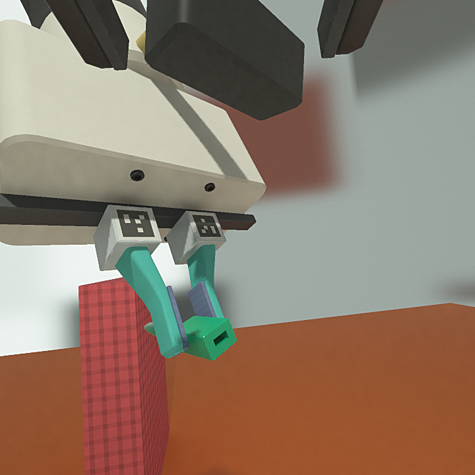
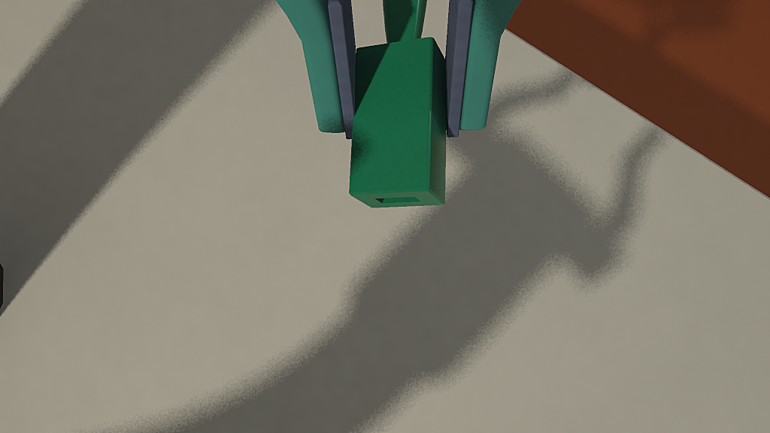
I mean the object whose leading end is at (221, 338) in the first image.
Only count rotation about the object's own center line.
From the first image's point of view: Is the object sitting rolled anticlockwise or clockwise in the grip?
Anticlockwise

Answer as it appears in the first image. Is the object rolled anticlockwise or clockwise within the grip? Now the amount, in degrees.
Anticlockwise, 18.2°

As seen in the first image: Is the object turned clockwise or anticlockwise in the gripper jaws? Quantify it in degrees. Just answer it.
Anticlockwise, 18.2°

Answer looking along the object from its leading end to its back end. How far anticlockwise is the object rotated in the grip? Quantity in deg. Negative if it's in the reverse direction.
18.2
